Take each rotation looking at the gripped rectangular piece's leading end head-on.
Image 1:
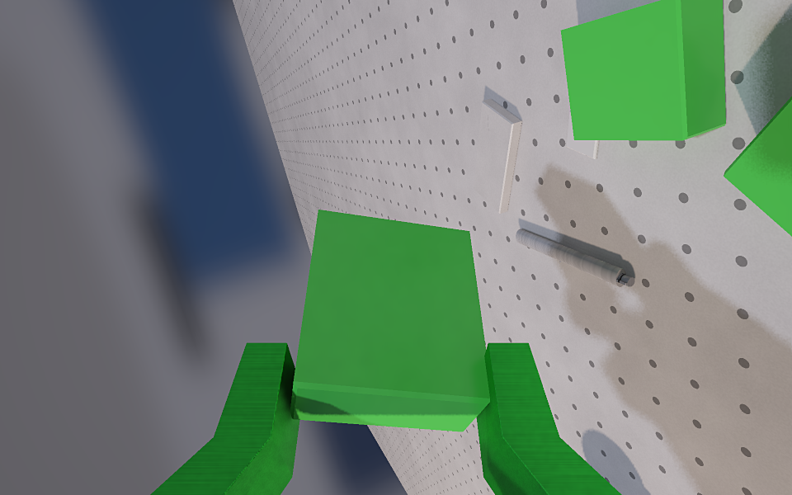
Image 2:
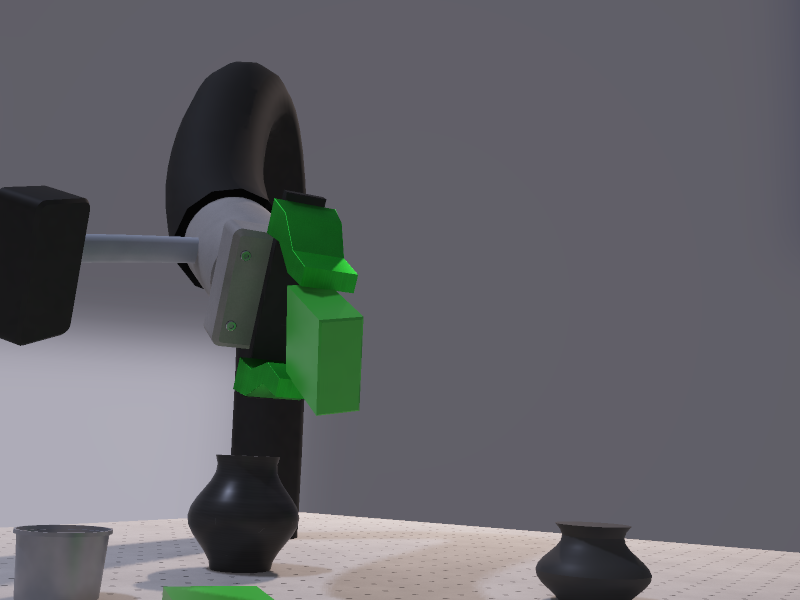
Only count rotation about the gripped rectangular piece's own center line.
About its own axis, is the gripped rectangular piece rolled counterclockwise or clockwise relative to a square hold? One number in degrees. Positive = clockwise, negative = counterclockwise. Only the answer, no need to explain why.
-12

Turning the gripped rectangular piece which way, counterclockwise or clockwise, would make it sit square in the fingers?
Clockwise
